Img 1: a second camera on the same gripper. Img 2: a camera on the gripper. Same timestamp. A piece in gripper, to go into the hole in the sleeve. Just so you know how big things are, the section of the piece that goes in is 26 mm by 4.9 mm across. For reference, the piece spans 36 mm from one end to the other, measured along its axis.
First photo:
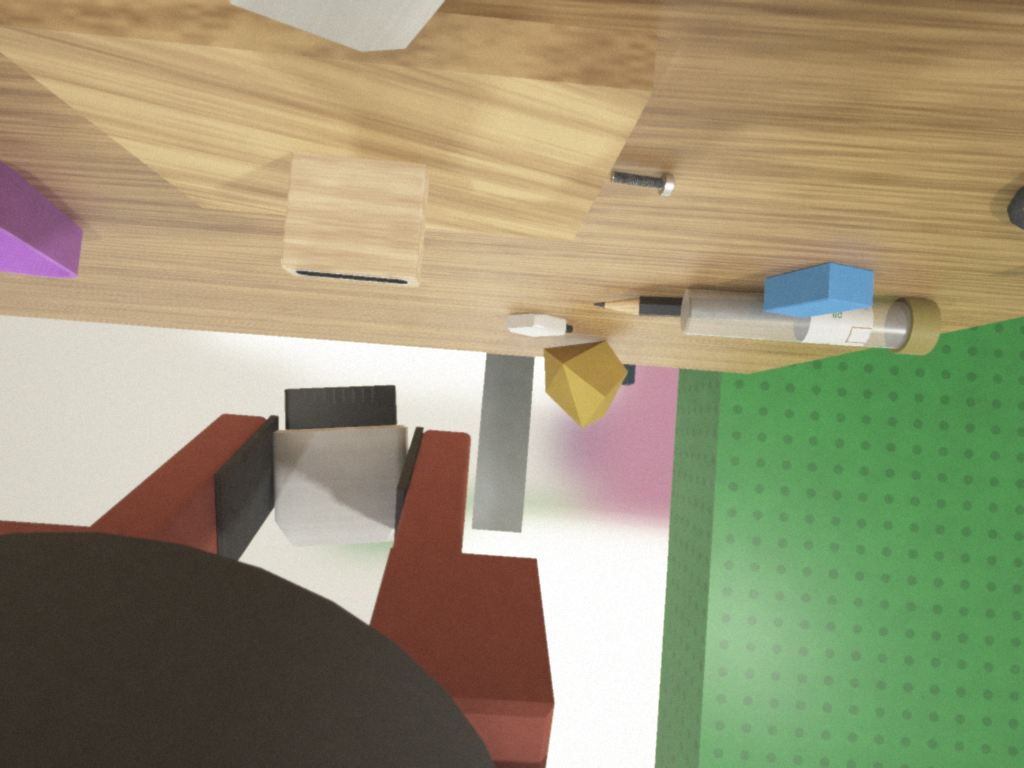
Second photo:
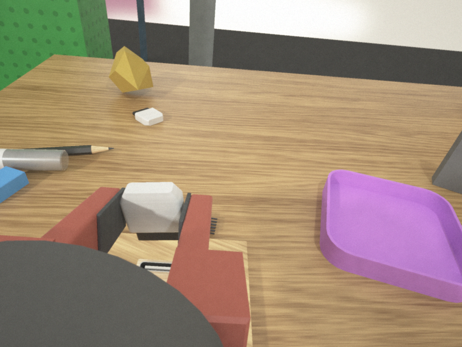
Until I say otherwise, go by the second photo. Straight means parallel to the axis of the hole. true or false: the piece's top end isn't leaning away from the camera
false

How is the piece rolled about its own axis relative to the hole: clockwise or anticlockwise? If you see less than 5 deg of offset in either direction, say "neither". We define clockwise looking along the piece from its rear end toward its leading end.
neither

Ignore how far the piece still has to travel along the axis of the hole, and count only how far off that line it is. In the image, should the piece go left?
Yes

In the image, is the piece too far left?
No

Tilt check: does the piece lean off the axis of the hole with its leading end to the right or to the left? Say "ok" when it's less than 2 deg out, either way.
Right

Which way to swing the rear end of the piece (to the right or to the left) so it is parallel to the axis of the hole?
Right

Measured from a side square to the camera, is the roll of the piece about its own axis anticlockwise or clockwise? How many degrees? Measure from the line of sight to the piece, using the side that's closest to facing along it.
21 deg clockwise

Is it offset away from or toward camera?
Away

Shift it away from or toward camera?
Toward

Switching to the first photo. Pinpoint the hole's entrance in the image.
(352, 277)

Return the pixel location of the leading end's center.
(340, 387)

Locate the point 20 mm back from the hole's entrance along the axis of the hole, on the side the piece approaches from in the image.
(344, 360)

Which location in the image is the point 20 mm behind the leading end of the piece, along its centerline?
(343, 471)

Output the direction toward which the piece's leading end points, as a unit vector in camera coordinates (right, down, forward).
[-0.04, -1.00, 0.05]

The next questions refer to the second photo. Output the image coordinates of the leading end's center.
(161, 237)

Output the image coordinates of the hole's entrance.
(162, 266)

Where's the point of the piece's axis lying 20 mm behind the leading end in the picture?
(155, 211)

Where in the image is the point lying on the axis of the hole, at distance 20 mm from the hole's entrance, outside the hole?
(160, 245)

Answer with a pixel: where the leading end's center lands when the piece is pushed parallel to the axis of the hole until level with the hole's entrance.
(163, 265)

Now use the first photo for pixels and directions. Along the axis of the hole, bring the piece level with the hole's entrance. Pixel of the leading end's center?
(351, 277)

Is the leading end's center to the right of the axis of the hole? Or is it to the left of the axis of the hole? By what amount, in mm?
0 mm
